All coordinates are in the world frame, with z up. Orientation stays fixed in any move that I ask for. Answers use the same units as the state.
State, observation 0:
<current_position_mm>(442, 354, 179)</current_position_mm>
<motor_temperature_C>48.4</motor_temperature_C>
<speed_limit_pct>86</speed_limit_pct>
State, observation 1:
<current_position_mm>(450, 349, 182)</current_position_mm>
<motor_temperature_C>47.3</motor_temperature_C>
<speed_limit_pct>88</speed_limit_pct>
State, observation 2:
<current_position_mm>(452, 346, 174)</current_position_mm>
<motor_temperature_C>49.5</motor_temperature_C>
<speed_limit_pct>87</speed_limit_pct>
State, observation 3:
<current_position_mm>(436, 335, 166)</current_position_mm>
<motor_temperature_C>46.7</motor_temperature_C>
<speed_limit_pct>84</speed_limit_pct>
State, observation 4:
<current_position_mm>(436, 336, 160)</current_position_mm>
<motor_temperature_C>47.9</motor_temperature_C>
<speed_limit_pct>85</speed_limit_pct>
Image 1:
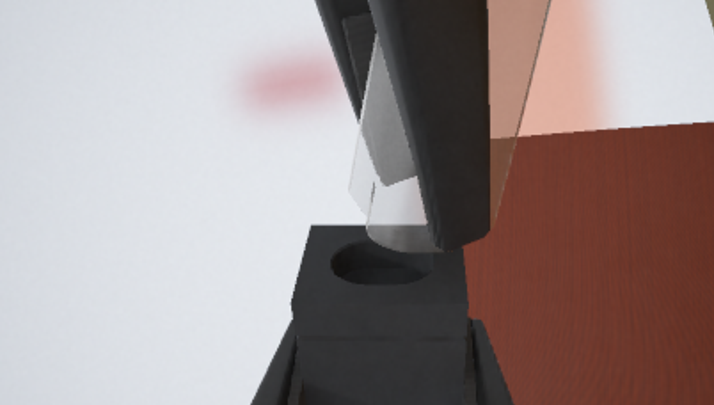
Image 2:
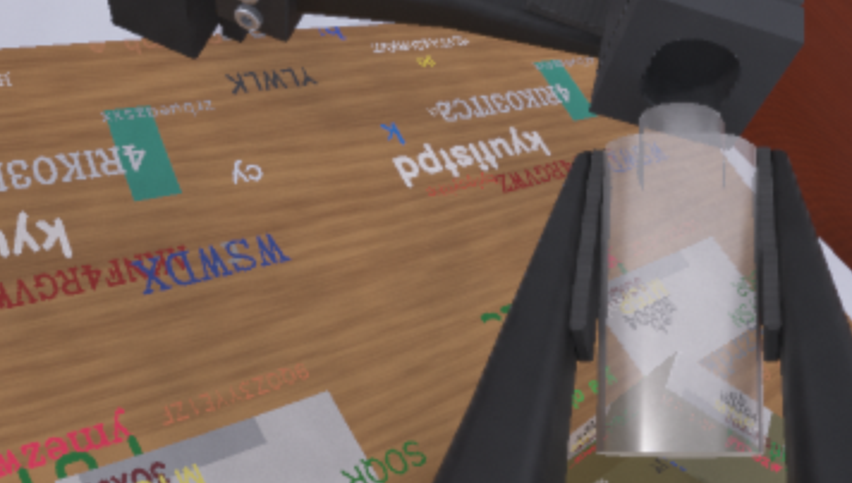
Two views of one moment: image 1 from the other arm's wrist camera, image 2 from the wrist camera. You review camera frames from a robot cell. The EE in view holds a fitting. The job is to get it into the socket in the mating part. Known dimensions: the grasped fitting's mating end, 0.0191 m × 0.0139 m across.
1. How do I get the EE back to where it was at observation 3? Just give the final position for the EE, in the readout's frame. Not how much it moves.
(436, 335, 166)
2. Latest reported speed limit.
85%
